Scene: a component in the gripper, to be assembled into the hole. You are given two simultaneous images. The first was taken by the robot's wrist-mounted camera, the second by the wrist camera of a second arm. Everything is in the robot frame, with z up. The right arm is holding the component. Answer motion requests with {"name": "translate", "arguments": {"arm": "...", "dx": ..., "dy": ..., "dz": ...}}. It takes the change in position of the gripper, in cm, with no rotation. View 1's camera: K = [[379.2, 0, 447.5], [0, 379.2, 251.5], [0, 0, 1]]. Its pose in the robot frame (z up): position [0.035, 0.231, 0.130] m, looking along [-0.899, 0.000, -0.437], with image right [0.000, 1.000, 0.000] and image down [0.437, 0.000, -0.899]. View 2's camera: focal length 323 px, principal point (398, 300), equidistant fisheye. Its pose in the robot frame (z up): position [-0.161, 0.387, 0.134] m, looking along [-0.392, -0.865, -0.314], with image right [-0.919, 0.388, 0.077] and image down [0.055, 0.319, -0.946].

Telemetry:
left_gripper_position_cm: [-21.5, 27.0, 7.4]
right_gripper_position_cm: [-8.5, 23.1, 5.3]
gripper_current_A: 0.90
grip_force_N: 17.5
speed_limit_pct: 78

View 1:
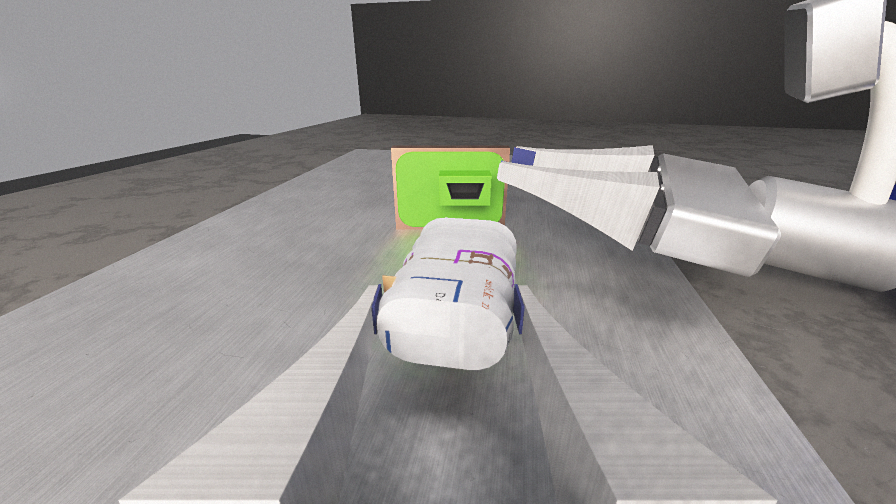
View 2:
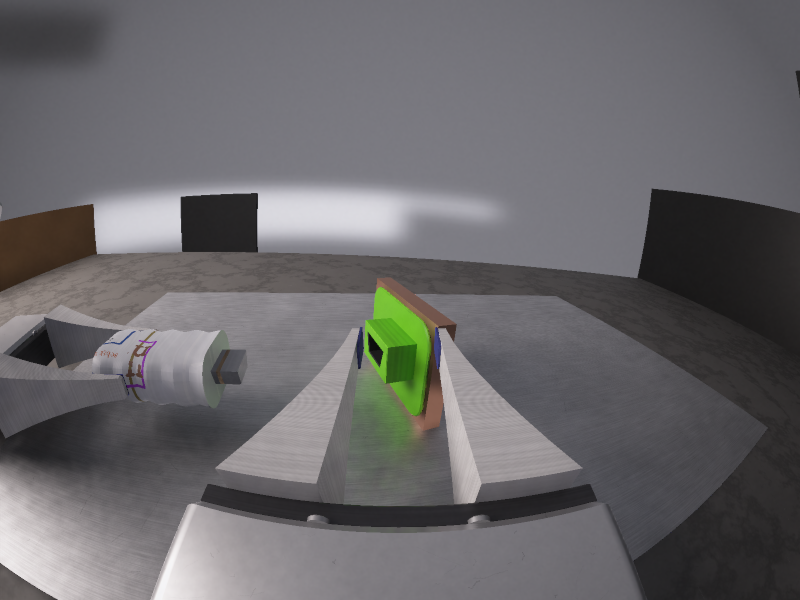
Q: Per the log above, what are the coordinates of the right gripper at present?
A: [-8.5, 23.1, 5.3]

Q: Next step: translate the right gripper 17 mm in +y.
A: {"name": "translate", "arguments": {"arm": "right", "dx": 0.0, "dy": 1.7, "dz": 0.0}}

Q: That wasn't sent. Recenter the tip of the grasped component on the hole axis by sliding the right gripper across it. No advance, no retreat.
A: {"name": "translate", "arguments": {"arm": "right", "dx": 0.0, "dy": 0.0, "dz": 0.3}}
